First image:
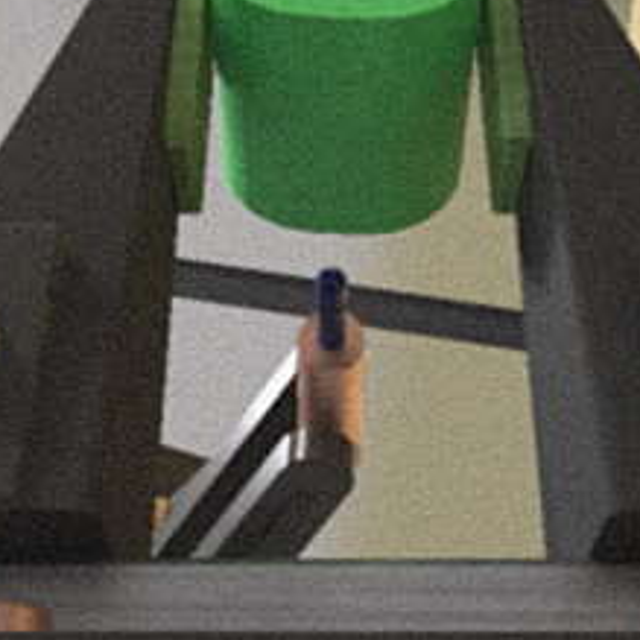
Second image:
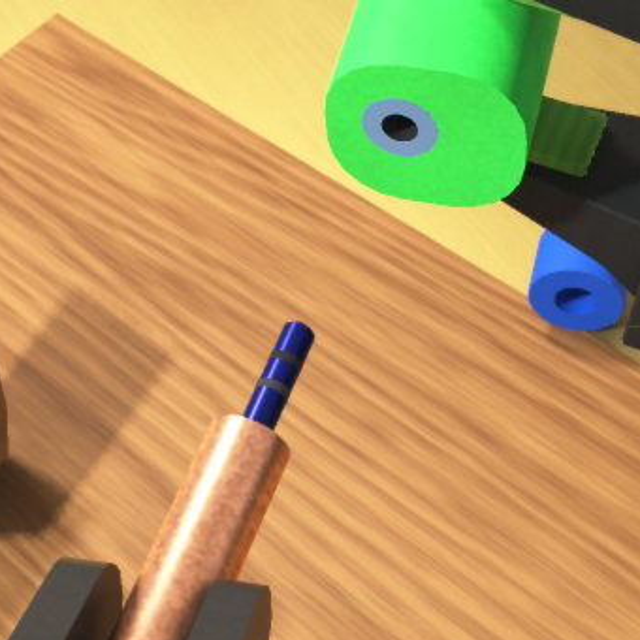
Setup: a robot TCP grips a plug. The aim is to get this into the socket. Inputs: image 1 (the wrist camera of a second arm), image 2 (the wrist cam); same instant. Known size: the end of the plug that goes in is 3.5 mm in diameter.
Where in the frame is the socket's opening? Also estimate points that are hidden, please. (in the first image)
[331, 115]
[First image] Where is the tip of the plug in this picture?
[331, 277]
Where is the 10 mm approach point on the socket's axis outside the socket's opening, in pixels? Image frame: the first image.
[330, 188]
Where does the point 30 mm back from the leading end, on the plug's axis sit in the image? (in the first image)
[331, 402]
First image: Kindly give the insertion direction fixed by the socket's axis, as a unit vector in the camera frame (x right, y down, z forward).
[0.01, -0.74, -0.68]
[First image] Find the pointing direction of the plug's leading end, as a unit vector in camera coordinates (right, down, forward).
[0.00, -0.66, -0.75]
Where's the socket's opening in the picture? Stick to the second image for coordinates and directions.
[399, 127]
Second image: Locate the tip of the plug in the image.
[301, 328]
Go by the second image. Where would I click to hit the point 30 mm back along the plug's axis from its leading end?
[186, 581]
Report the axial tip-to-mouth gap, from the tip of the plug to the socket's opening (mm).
28.8 mm
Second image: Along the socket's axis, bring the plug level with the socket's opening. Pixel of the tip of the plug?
[366, 122]
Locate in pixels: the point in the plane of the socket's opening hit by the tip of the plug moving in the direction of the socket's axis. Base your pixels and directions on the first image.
[333, 88]
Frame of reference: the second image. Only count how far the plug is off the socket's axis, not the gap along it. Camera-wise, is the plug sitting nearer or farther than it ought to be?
farther
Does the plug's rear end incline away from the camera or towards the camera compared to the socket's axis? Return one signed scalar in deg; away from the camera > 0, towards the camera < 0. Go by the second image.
1.4
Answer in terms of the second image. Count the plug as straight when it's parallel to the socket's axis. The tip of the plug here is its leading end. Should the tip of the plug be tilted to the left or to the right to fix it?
The tip should be tilted to the left.
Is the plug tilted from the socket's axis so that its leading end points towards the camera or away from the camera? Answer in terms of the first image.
towards
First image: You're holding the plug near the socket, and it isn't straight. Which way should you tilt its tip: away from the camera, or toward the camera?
away
